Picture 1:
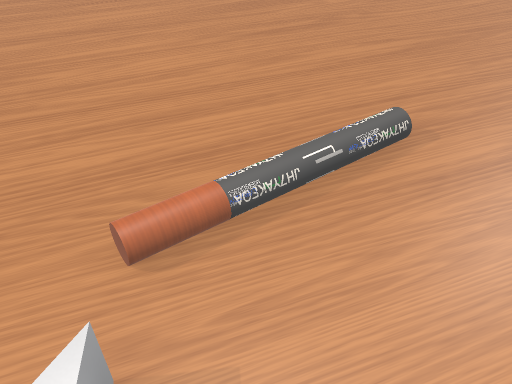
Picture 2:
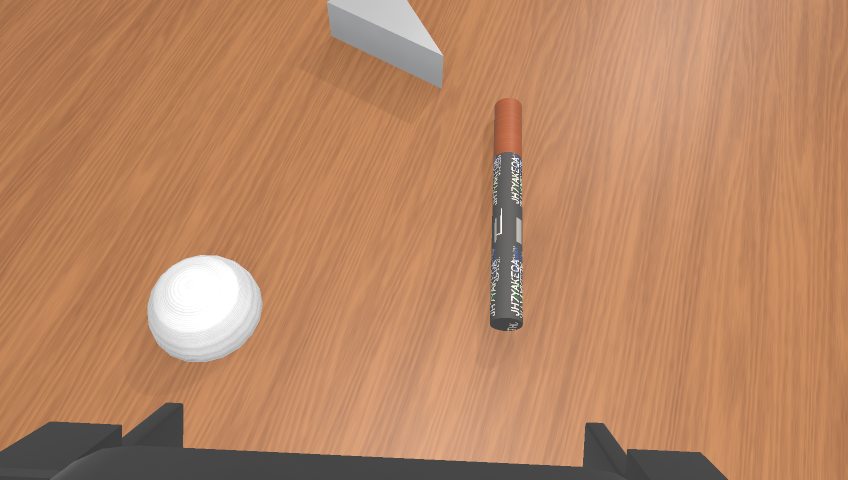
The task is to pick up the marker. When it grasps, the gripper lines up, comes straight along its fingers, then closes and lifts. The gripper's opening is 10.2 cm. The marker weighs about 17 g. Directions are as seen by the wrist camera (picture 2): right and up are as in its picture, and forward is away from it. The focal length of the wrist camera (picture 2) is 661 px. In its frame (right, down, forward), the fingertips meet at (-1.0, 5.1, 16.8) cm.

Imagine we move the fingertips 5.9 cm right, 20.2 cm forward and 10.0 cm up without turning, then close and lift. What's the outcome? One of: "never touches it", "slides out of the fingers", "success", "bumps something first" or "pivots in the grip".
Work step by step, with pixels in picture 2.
Open fingertips: (419, 149) and (601, 157)
Their height above the table: 1.2 cm
Way in: clear.
The fingers overlap it by 1.0 cm from their tips.
Width at the pads: 1.5 cm
Once gripped, the pads press on it about 5° from head-on.
Weight: about 17 g
Center of mass: (507, 204)
The pads can hold that.
Answer: success
